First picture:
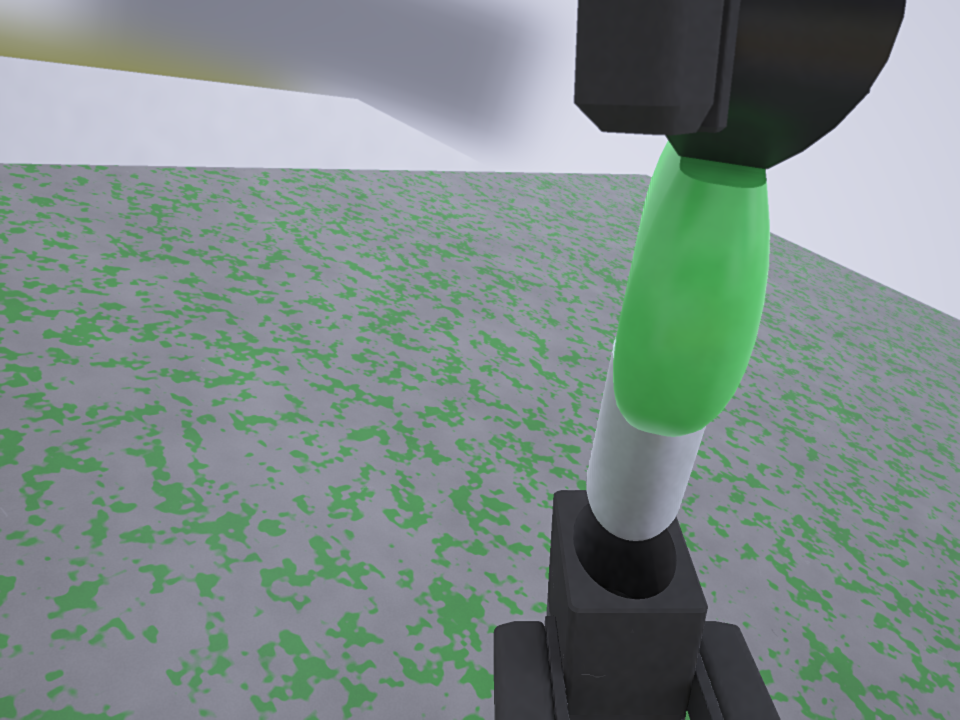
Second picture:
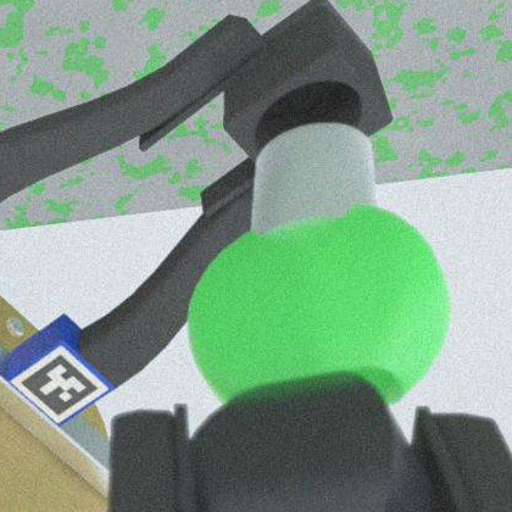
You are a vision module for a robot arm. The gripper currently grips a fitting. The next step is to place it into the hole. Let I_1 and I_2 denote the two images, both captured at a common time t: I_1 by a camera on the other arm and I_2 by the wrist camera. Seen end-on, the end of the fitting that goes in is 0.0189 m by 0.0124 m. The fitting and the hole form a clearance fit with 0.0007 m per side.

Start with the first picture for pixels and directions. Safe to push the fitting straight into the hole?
Not yet. Swing the fitting's tail end 5° to the left and 7° further from the camera, pivoting on its tip. Roll it 15° anticlockwise, as seen from its tail end. Then push it straight in.
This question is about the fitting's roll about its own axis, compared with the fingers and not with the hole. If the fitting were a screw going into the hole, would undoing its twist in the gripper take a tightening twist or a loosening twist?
It would take a tightening twist of 28 degrees.
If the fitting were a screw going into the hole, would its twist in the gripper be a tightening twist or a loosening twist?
It would be a loosening twist of 28 degrees.
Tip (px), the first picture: [633, 488]
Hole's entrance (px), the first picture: [623, 543]
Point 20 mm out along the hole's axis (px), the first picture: [638, 421]
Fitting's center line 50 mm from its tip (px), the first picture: [732, 104]
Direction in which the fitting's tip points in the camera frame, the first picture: [-0.06, 0.80, 0.59]
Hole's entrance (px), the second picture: [307, 123]
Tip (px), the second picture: [312, 154]
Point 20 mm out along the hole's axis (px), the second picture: [316, 189]
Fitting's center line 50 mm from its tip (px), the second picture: [313, 423]
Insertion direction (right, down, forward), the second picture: [0.12, -0.45, 0.89]
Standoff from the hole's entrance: 9 mm
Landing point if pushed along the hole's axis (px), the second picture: [308, 125]
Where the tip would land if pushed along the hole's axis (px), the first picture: [626, 543]
